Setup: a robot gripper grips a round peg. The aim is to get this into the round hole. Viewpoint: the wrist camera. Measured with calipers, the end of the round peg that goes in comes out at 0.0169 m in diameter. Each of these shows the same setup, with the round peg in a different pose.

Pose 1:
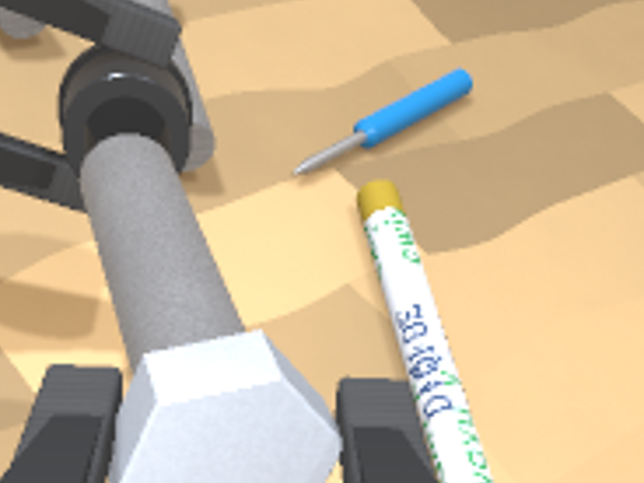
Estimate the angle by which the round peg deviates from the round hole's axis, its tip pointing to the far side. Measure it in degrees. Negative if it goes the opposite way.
-5
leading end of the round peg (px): (127, 179)

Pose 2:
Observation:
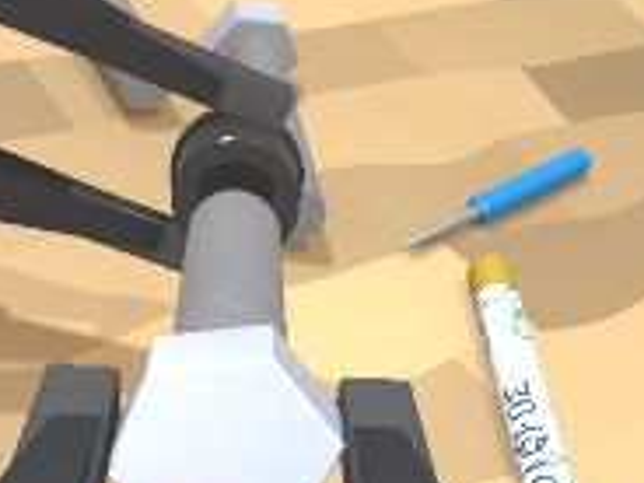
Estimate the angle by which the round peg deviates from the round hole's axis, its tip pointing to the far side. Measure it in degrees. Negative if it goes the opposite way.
0
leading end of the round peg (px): (234, 235)

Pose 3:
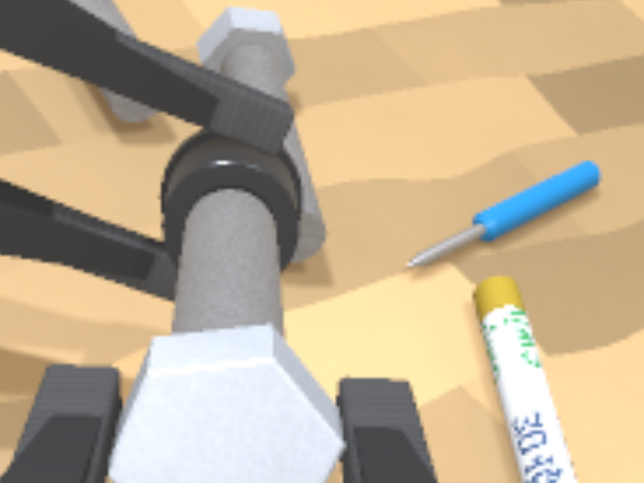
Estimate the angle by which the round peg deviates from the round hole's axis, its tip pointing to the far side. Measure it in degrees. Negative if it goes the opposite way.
0
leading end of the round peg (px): (230, 234)

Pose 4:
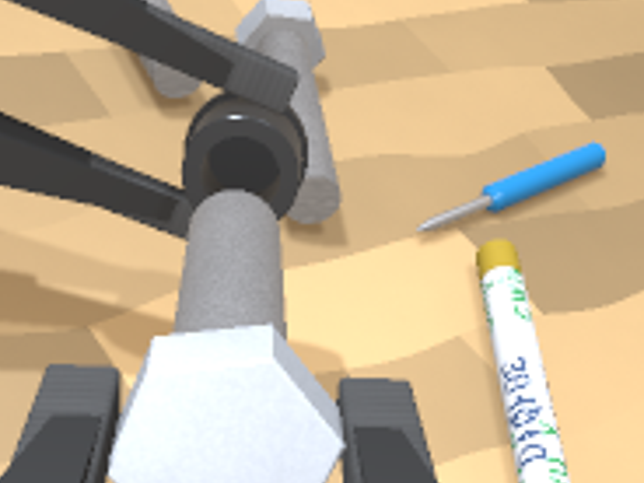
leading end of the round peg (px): (234, 235)

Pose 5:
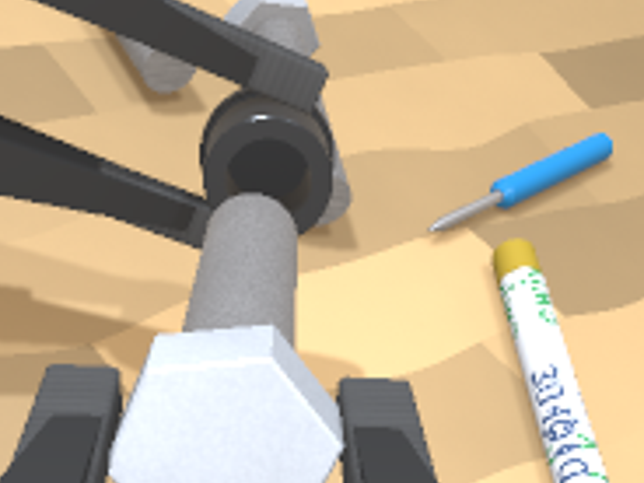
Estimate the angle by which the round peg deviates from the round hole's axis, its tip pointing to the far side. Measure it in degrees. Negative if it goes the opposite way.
1
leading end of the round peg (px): (251, 238)

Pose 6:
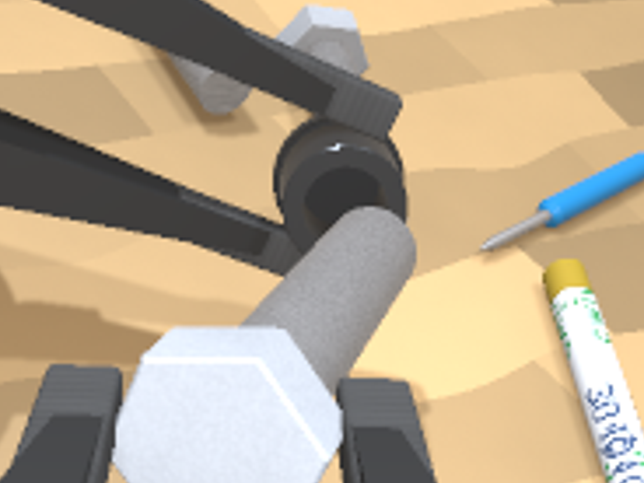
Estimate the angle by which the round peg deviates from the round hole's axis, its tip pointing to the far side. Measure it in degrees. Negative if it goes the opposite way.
7
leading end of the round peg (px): (371, 252)
